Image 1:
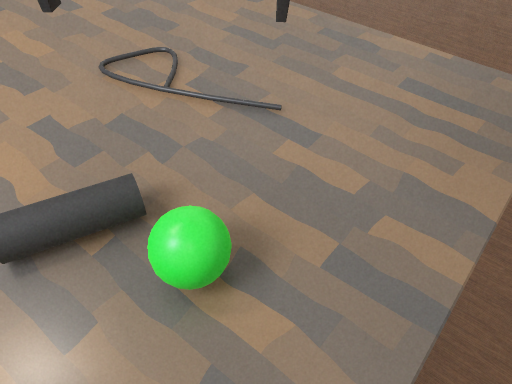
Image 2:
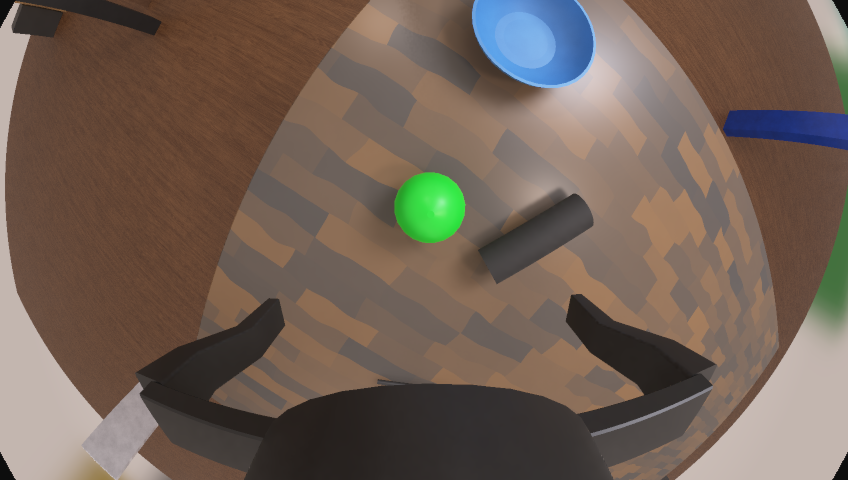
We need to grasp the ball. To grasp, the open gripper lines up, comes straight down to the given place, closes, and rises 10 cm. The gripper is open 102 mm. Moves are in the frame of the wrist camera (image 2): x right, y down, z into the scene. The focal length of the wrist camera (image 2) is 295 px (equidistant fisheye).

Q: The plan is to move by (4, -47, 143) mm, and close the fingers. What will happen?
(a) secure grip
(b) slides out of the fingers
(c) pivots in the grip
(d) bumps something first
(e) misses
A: b

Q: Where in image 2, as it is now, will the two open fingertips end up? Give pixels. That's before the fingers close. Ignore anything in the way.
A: (366, 214) and (490, 212)

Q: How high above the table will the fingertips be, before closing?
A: 57 mm

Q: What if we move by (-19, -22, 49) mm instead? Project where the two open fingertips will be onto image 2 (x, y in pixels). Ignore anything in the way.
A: (290, 247) and (488, 244)

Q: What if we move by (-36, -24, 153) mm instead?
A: (324, 242) and (442, 240)

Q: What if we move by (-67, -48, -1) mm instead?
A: (161, 190) and (376, 168)

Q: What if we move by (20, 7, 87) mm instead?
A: (375, 291) and (533, 287)

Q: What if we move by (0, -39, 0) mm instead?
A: (280, 202) and (569, 198)

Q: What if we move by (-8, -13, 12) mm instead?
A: (275, 273) and (536, 270)

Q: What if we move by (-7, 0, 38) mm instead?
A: (304, 293) and (518, 292)

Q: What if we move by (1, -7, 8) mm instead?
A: (292, 289) and (560, 285)
